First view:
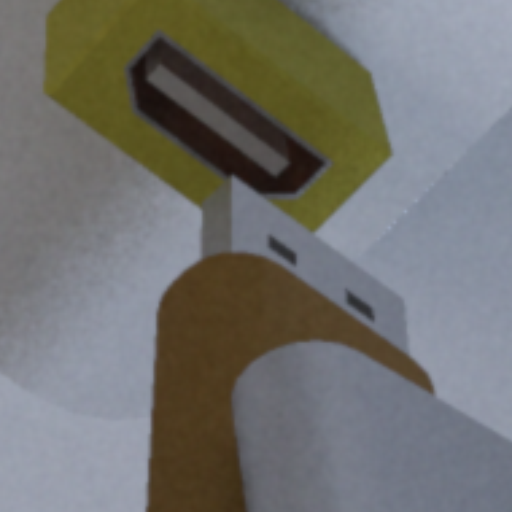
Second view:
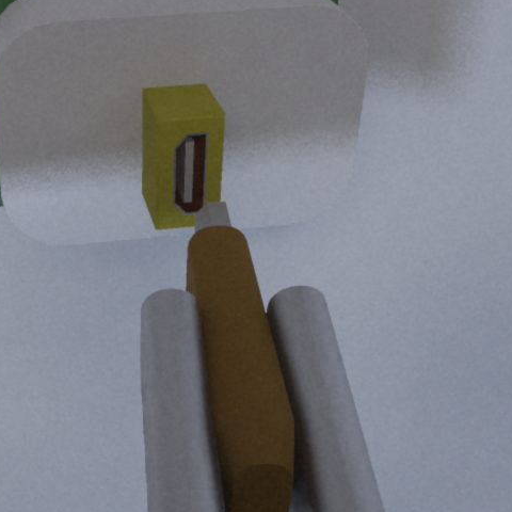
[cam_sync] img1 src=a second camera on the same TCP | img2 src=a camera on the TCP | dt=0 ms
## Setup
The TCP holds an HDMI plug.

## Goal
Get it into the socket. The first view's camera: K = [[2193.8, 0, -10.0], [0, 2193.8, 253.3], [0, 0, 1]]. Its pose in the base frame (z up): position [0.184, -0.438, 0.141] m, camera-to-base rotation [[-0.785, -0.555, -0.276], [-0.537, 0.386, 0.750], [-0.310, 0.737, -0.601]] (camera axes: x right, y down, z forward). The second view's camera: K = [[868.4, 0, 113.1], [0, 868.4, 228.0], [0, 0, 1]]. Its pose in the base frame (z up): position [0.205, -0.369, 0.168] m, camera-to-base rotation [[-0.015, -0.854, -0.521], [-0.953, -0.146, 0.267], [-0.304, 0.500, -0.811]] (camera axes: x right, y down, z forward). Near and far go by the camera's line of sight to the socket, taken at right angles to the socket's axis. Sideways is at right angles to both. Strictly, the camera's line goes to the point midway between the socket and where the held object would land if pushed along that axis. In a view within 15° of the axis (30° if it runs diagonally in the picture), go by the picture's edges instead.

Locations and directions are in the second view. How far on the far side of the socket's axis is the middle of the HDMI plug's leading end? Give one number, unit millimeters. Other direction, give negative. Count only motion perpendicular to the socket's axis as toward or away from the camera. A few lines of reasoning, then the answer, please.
The second view: tip at [208, 239], socket at [189, 174]
The first view: tip at [294, 258], socket at [219, 126]
Let g be the gap along the axis, d the offset away from the second view's camera, and s the offset to the right in the second view
s ≈ -1.8 mm
In the second view it looks 10.3 mm out along the axis: 0.51 g + 0.86 d + 0.01 s = 10.3
In the first view it looks 3.6 mm across the axis (right is positive): 0.92 d + 0.4 s = 3.6
Solving: g = 12.3 mm, d = 4.7 mm
Final answer: 4.7

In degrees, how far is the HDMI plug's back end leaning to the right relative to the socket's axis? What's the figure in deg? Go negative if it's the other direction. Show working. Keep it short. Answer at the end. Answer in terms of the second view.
Tip at [208, 239]
50 mm back along its center line: [259, 499]
If it were straight, that would be at [322, 484]
The difference has a component of 63.8 px to the left
At about 9.33 px/mm, that's 63.8 / 9.33 = 6.8 mm
Its back end leans asin(6.8 / 50) = 8° that way, so its tip points to the right
Final answer: -8

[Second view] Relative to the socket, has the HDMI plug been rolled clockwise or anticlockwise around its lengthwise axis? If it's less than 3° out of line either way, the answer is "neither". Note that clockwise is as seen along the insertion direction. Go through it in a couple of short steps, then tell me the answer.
Across its tip, its midline runs from [194, 239] to [223, 239]
Matched to the socket, that would run from [194, 239] to [223, 239]
So it's rolled about 0°
Final answer: neither
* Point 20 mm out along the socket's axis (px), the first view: [237, 278]
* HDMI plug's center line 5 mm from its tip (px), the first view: [295, 308]
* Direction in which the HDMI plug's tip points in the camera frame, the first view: [0.09, -0.59, 0.80]
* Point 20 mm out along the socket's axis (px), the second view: [221, 238]
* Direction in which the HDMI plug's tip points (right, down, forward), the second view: [-0.02, -0.55, 0.84]
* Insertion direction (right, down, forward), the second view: [-0.15, -0.51, 0.85]
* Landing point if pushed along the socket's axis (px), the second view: [190, 201]
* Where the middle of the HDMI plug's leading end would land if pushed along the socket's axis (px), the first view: [278, 166]
